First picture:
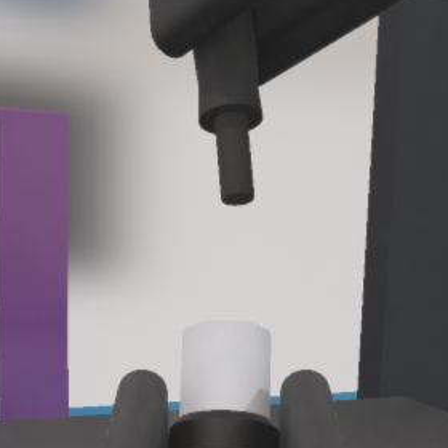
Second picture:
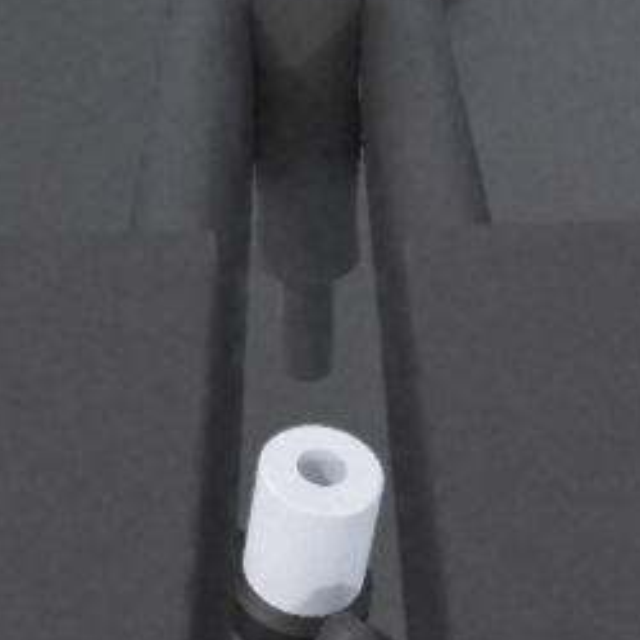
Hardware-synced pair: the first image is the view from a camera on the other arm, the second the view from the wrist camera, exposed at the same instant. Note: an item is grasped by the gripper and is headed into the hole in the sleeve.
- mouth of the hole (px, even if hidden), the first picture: [226, 333]
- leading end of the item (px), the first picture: [238, 199]
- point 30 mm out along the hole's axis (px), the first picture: [230, 179]
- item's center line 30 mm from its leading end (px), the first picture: [224, 40]
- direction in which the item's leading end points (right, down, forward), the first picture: [0.08, 0.98, -0.20]
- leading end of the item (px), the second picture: [307, 365]
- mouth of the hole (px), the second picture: [322, 467]
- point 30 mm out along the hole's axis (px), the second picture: [361, 257]
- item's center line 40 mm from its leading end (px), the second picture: [306, 37]
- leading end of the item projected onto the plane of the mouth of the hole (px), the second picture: [282, 512]
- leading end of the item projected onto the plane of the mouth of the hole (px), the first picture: [235, 313]

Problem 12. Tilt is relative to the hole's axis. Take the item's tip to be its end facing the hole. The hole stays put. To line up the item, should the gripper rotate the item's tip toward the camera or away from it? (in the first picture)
Rotate the tip 6° toward the camera.

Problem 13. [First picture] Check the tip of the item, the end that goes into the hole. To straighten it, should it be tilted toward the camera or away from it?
Toward the camera

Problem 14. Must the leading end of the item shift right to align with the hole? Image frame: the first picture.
no

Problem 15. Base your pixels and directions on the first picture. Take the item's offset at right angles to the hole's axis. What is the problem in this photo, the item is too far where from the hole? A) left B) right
B

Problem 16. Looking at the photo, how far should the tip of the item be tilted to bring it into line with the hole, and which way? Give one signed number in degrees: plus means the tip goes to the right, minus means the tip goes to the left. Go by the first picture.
-6°

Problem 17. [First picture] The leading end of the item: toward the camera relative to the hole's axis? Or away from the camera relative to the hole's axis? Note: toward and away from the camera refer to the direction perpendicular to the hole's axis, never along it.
toward

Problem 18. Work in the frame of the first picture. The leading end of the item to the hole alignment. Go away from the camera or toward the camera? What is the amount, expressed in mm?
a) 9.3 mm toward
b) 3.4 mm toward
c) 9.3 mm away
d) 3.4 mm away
c

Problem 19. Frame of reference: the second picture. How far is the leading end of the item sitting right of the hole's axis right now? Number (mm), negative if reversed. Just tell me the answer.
-3.7

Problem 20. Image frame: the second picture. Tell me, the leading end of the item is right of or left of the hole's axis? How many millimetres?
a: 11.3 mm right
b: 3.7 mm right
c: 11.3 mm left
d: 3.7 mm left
d
